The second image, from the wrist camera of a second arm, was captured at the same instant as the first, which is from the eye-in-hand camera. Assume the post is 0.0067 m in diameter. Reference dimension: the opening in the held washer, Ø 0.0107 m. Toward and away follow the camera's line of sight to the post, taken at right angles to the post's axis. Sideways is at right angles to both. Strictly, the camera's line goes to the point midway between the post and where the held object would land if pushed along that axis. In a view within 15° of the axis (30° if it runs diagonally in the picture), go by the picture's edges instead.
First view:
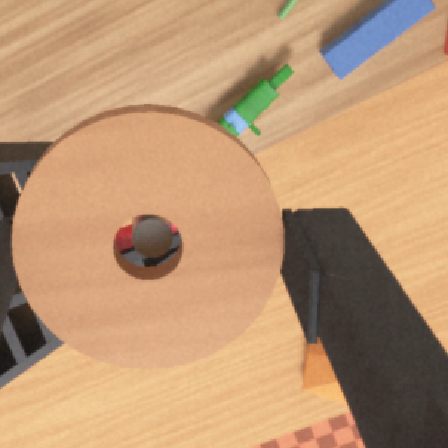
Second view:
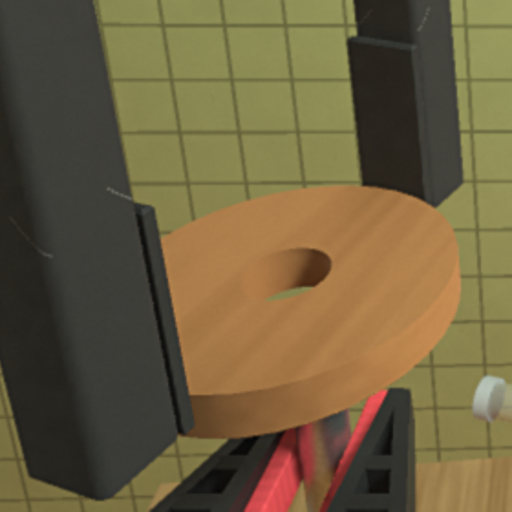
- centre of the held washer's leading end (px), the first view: (148, 235)
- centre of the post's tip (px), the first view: (152, 238)
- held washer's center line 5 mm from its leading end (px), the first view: (148, 245)
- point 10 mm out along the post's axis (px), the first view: (153, 259)
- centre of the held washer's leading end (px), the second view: (292, 313)
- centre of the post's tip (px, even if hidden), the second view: (311, 338)
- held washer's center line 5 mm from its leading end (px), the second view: (287, 280)
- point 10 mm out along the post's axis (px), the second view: (301, 270)
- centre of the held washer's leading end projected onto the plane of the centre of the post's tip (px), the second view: (295, 338)
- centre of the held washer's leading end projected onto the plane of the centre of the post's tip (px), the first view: (147, 227)
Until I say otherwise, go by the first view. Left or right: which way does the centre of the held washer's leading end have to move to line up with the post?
right
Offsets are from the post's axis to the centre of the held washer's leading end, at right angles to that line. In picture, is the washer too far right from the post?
No
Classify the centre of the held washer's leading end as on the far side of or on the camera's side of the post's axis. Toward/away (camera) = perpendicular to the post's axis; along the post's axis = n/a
camera's side
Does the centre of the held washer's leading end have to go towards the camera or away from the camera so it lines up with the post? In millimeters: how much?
1.8 mm away
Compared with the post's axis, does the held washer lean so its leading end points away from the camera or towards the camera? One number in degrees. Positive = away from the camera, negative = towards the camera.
0
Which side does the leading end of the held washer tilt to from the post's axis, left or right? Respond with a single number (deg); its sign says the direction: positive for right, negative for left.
0
